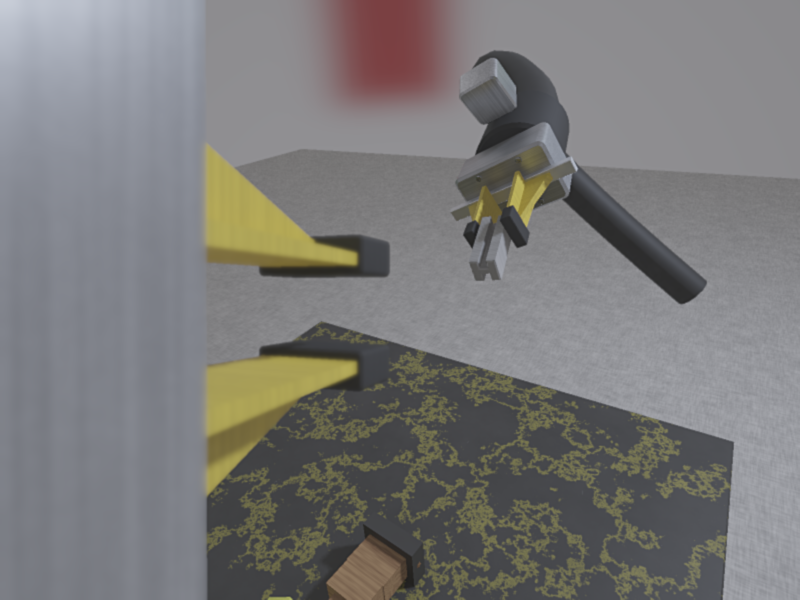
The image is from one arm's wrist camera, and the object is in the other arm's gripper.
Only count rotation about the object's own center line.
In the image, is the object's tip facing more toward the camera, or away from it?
toward

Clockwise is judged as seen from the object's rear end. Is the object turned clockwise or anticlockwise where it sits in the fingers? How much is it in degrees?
anticlockwise, 16 degrees
